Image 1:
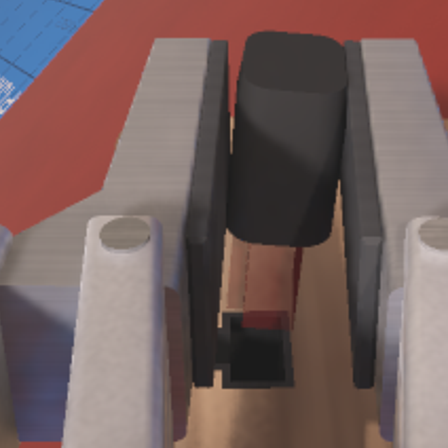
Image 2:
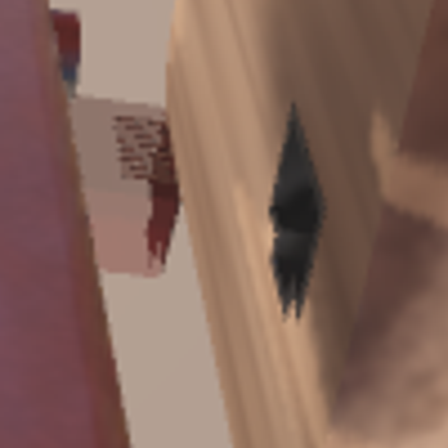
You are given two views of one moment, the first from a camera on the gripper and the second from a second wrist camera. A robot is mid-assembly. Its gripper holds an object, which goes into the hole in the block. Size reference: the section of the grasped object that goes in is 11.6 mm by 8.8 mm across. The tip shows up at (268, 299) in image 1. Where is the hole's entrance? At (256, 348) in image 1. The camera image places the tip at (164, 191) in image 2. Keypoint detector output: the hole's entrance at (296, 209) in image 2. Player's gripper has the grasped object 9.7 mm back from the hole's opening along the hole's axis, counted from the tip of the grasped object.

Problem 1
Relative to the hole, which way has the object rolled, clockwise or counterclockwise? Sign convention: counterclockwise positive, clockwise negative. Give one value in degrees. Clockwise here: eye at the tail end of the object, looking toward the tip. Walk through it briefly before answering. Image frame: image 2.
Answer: Across its tip, its midline runs from (151, 241) to (177, 139)
Matched to the hole, that would run from (151, 243) to (177, 137)
So it's rolled about 3° clockwise
=> -3
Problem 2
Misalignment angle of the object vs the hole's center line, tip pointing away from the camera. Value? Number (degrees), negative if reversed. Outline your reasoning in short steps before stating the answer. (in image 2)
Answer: If it were straight, the object would be seen about 80° from end-on
It's seen about 79° from end-on
Its tail end leans 80 - 79 = 1° toward the camera, so its tip points away from the camera
=> 1
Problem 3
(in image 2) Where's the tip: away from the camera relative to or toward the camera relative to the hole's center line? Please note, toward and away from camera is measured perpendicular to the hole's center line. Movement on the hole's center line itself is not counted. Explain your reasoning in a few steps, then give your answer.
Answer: Image 2: tip at (164, 191), hole at (296, 209)
Image 1: tip at (268, 299), hole at (256, 348)
Let g be the gap along the axis, d the offset away from image 2's camera, and s the offset downward in image 2
s ≈ -0.4 mm
In image 2 it looks 9.1 mm out along the axis: 0.97 g + 0.22 d = 9.1
In image 1 it looks 1.2 mm across the axis (right is positive): -0.57 d - 0.82 s = 1.2
Solving: g = 9.7 mm, d = -1.5 mm
=> Toward
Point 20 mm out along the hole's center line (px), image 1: (261, 232)
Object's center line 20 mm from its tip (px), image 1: (282, 176)
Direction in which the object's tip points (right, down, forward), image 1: [-0.10, 0.89, 0.44]
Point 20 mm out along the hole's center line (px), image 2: (15, 183)
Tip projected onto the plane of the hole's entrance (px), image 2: (301, 203)
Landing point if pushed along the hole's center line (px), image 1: (265, 354)
